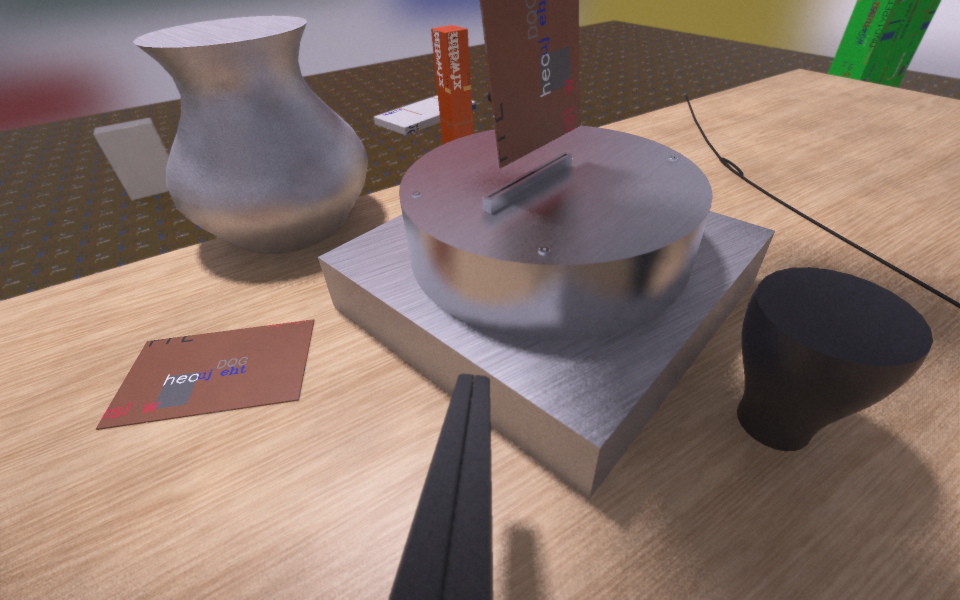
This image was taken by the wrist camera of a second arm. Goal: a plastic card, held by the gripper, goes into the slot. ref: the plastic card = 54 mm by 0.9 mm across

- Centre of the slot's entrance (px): x=530, y=173
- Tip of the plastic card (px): x=542, y=146
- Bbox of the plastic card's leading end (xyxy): [501, 127, 578, 167]
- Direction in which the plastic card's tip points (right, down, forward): [0.14, 0.79, 0.60]
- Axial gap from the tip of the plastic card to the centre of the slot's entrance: 9.0 mm
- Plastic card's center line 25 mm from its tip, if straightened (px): x=544, y=86
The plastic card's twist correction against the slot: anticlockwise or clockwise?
The twist correction is anticlockwise.
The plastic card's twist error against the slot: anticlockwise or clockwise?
The twist error is clockwise.
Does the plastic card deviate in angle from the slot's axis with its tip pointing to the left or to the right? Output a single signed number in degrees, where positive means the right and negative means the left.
5
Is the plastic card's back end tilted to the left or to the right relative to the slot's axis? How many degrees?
5° left
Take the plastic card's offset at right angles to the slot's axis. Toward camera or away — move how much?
8.9 mm toward the camera.
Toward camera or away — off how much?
8.9 mm away from the camera.
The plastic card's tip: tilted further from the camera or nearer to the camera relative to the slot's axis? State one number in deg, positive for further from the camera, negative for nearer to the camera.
-1
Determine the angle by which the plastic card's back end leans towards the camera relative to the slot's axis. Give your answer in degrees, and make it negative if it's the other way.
-1
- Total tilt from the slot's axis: 6°
